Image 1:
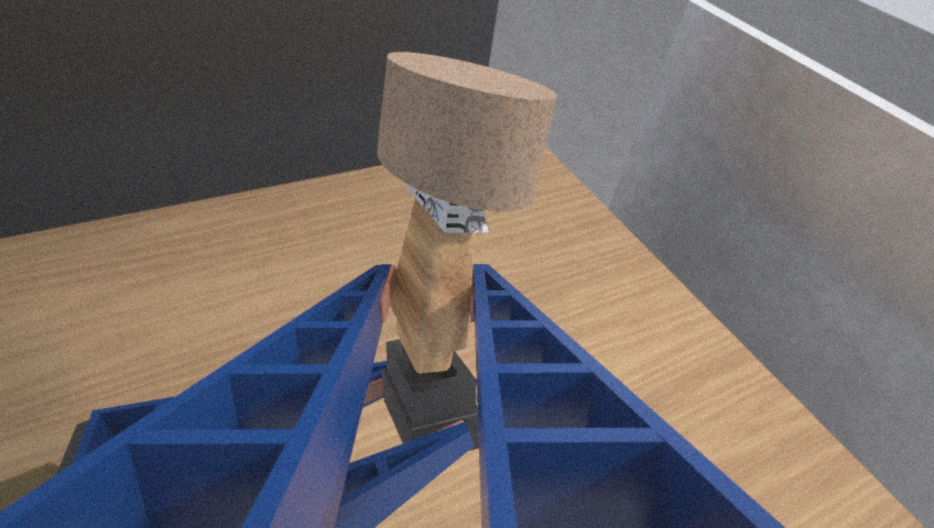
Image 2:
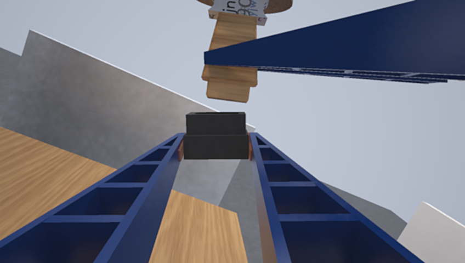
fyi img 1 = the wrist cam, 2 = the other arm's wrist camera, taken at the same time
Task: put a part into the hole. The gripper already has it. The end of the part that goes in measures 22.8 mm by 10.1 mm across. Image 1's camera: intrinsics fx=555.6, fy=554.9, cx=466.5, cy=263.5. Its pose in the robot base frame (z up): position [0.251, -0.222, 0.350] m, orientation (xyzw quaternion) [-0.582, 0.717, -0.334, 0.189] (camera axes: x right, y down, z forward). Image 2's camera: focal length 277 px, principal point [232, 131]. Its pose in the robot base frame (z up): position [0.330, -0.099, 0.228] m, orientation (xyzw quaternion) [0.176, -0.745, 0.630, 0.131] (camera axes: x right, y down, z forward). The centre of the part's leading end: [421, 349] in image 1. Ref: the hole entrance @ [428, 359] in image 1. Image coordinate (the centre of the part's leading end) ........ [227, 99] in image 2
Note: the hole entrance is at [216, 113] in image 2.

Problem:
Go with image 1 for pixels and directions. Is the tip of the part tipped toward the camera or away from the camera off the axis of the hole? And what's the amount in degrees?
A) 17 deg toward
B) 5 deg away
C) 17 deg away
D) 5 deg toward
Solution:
B
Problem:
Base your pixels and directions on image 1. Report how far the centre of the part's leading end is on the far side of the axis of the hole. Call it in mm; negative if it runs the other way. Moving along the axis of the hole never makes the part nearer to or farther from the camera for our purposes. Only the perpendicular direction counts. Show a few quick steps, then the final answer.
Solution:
Image 1: tip at [421, 349], hole at [428, 359]
Image 2: tip at [227, 99], hole at [216, 113]
Let g be the gap along the axis, d the offset away from image 1's camera, and s the offset to the right in image 1
s ≈ -2.0 mm
In image 1 it looks 2.9 mm out along the axis: 0.86 g + 0.51 d = 2.9
In image 2 it looks 5.6 mm across the axis (right is positive): -0.94 d + 0.34 s = 5.6
Solving: g = 7.3 mm, d = -6.7 mm
Final answer: -6.7
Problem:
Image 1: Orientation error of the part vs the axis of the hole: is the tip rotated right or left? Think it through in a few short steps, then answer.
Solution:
Tip at [421, 349]
50 mm back along its center line: [448, 187]
If it were straight, that would be at [415, 181]
The difference has a component of 32.3 px right
At about 3.88 px/mm, that's 32.3 / 3.88 = 8.3 mm
Its tail end leans asin(8.3 / 50) = 10° that way, so its tip points left
Final answer: Left
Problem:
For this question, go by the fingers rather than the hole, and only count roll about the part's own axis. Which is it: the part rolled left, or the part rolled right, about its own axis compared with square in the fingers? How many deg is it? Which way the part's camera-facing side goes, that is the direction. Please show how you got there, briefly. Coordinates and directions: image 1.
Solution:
Across its tip, its midline runs from [405, 350] to [436, 348]
Square in the fingers, that would run from [405, 347] to [437, 351]
So it's rolled about 22° right
Final answer: Right, 22 deg
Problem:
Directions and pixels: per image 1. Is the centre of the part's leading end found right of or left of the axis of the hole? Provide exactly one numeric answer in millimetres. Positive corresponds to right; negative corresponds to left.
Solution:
-2.0
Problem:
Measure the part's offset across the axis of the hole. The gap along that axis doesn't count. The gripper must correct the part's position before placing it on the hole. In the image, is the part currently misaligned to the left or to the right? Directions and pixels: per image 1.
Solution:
To the left
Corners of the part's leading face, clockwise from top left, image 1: [395, 330], [425, 328], [449, 370], [417, 373]
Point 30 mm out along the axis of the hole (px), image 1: [425, 269]
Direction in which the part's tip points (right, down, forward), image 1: [-0.17, 0.89, 0.42]
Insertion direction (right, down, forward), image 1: [0.00, 0.93, 0.36]
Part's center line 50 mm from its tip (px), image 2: [238, 8]
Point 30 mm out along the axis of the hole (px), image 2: [216, 57]
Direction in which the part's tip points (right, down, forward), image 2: [-0.13, 0.99, 0.01]
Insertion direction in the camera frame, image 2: [0.01, 0.99, 0.14]
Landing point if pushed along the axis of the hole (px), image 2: [227, 113]
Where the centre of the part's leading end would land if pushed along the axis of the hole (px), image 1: [422, 371]
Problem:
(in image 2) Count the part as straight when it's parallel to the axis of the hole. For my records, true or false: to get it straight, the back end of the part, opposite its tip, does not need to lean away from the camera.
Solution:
True
